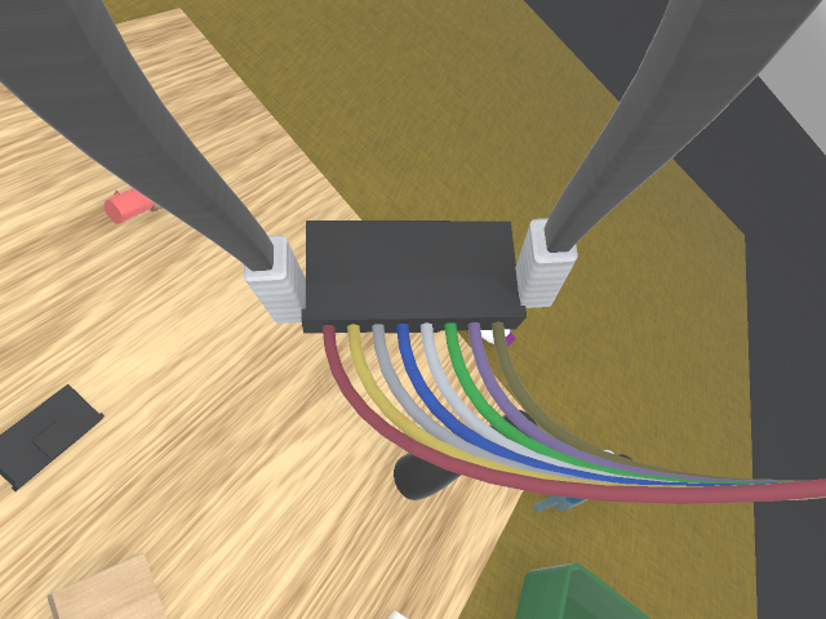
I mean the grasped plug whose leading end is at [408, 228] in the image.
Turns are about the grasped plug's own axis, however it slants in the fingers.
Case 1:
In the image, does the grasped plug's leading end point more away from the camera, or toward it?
Away
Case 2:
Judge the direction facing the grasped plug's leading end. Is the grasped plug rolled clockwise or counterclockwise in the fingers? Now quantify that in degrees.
8° counterclockwise
